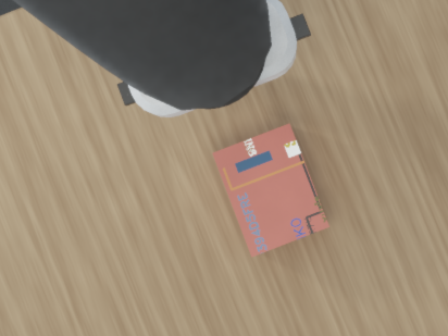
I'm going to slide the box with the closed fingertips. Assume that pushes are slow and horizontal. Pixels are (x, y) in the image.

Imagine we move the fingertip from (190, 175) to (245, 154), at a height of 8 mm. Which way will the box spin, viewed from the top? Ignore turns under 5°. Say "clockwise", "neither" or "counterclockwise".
clockwise
